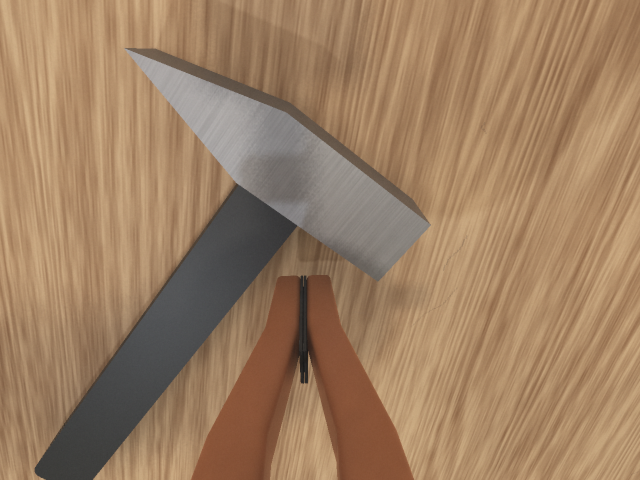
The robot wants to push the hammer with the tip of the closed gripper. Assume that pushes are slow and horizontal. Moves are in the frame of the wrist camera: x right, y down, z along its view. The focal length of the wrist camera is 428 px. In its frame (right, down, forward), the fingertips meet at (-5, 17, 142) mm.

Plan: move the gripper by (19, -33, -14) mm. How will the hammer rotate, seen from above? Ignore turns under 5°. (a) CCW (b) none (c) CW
a
